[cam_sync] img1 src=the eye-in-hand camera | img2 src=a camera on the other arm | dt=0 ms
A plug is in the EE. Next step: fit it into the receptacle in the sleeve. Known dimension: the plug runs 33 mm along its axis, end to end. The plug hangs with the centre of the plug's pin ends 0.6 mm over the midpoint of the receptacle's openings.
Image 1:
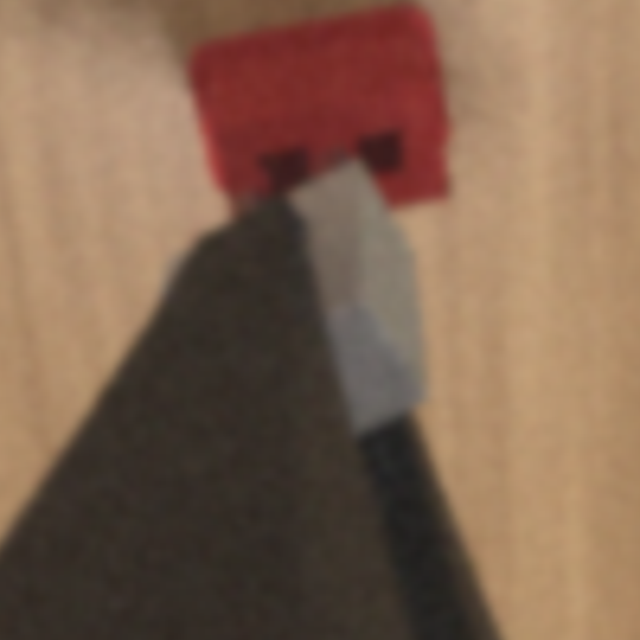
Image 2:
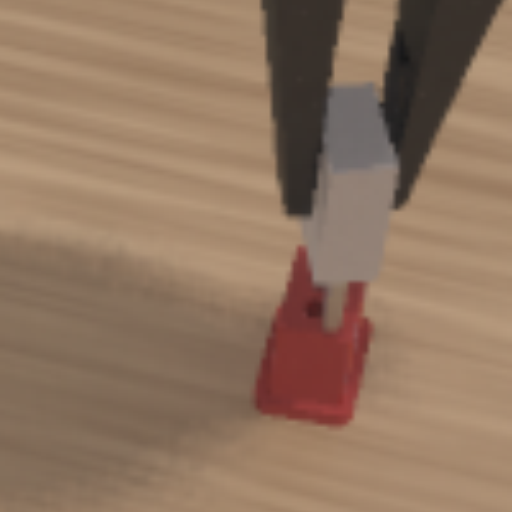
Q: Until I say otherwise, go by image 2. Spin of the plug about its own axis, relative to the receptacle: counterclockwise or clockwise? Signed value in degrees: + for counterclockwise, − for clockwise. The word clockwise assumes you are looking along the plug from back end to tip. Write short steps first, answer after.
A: Across its tip, its midline runs from (317, 304) to (333, 303)
Matched to the receptacle, that would run from (317, 302) to (333, 305)
So it's rolled about 20° counterclockwise
Final answer: 20

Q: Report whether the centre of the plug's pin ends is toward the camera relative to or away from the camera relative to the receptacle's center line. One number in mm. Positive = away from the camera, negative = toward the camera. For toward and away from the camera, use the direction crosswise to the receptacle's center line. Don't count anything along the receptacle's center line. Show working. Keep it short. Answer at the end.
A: Image 2: tip at (325, 303), receptacle at (325, 290)
Image 1: tip at (294, 182), receptacle at (334, 164)
Let g be the gap along the axis, d the offset away from image 2's camera, and s the offset to the right in image 2
s ≈ 0.4 mm
In image 2 it looks -1.9 mm out along the axis: 0.77 g + 0.64 d = -1.9
In image 1 it looks -3.7 mm across the axis (right is positive): 1.0 d + 0.05 s = -3.7
Solving: g = 0.6 mm, d = -3.7 mm
Final answer: -3.7

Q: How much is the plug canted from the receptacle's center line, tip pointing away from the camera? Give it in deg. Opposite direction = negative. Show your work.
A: If it were straight, the plug would be seen about 50° from end-on
It's seen about 45° from end-on
Its back end leans 50 - 45 = 5° toward the camera, so its tip points away from the camera
Final answer: 5

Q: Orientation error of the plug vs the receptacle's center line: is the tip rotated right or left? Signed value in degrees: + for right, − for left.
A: 0
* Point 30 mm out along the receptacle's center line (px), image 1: (372, 351)
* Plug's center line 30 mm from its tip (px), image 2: (350, 143)
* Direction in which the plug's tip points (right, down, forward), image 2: [0.01, 0.55, 0.84]
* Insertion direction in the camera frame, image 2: [-0.01, 0.61, 0.79]
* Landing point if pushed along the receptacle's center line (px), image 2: (325, 306)
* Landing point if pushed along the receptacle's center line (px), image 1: (293, 179)

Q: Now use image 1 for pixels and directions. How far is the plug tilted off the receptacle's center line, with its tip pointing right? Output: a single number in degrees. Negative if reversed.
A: 5
